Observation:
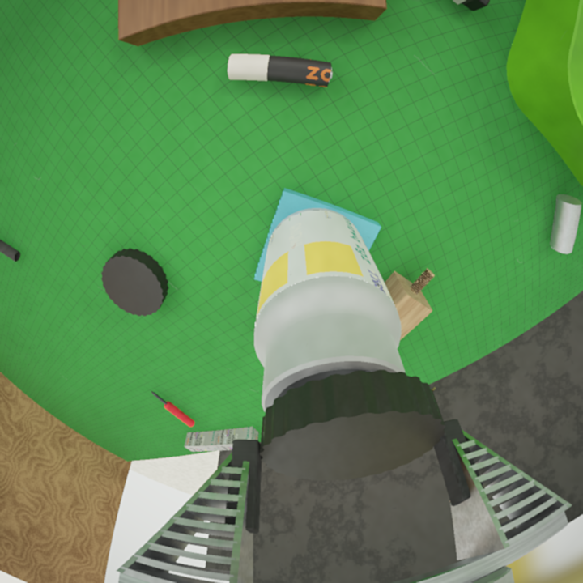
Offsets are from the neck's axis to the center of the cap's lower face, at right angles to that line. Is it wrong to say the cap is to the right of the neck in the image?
No

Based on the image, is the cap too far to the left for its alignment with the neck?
No
